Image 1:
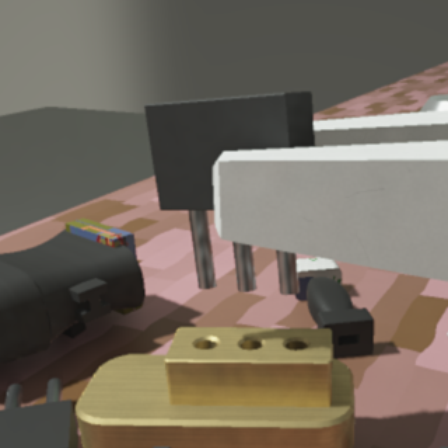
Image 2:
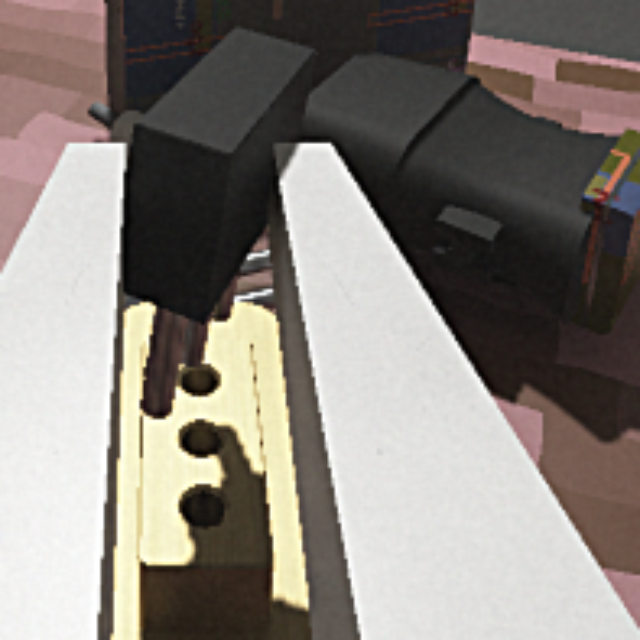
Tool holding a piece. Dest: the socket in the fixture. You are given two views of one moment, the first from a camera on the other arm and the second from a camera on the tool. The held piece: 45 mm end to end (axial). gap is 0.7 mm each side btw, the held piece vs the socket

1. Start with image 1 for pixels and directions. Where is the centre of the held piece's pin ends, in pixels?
x=247, y=289
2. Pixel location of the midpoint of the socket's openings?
x=251, y=343
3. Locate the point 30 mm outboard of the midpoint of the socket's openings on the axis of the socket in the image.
x=245, y=235
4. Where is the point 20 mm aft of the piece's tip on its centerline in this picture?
x=238, y=209
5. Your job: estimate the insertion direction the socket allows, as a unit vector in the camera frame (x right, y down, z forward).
[0.01, 0.89, 0.45]
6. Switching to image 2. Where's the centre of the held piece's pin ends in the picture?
x=188, y=356
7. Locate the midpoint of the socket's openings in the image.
x=201, y=438
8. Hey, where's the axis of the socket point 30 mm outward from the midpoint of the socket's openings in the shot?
x=204, y=284
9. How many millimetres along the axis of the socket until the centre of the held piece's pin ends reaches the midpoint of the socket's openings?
16 mm
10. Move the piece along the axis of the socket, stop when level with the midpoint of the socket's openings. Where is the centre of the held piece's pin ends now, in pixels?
x=187, y=438
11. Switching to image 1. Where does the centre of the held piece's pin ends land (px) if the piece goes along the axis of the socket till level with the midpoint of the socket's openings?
x=250, y=347
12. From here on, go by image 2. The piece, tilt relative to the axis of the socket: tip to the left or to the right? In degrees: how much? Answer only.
7.1° left
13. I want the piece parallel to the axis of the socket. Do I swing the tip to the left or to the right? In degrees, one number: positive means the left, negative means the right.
-7.1
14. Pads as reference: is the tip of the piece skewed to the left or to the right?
left
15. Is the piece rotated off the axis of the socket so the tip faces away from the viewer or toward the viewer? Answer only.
toward
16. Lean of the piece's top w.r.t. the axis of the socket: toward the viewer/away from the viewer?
away
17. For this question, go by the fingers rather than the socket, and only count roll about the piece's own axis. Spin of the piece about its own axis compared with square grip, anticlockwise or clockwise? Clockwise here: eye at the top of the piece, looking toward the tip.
clockwise
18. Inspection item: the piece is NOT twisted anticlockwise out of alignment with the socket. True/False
True
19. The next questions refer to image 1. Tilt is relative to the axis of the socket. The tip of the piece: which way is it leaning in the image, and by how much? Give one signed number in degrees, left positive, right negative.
-3.2°
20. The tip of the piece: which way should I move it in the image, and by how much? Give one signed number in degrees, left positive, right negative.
3.2°
